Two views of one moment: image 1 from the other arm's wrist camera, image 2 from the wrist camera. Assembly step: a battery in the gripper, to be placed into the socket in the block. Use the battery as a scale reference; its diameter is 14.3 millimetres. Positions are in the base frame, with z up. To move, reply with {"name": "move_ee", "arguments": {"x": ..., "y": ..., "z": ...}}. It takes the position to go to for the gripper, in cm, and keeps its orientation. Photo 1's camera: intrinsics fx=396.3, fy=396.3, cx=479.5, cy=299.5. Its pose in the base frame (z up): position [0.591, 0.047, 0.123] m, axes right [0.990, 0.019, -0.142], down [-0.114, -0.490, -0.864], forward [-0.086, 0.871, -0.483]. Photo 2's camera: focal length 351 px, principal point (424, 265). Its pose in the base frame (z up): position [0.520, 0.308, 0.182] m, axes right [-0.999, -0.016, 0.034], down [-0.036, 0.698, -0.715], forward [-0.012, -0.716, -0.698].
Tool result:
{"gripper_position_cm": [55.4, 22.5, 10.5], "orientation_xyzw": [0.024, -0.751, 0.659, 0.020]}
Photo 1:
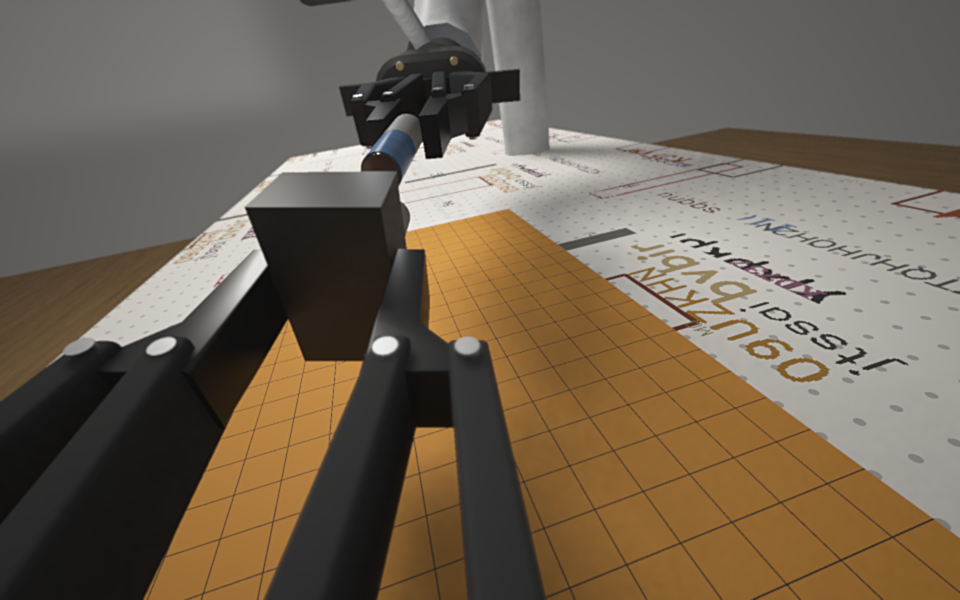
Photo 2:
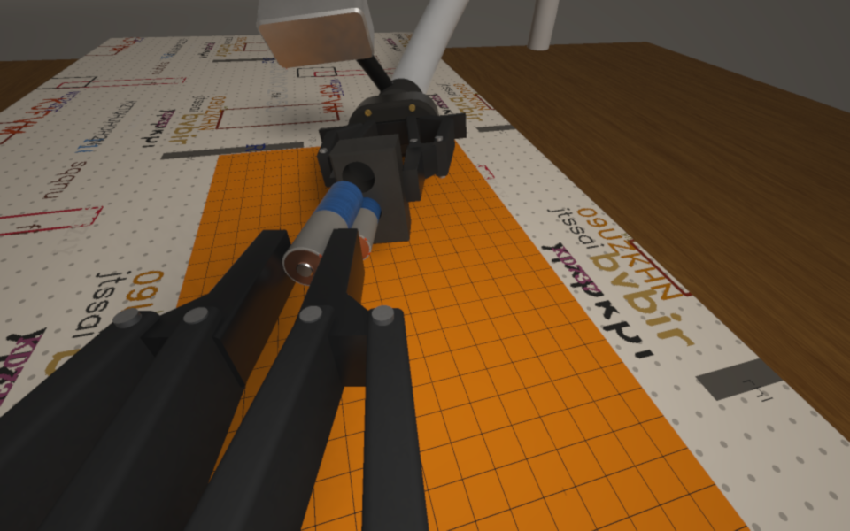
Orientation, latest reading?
[0.024, -0.751, 0.659, 0.020]
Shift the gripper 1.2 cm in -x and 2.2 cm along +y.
{"name": "move_ee", "arguments": {"x": 54.2, "y": 24.7, "z": 10.5}}
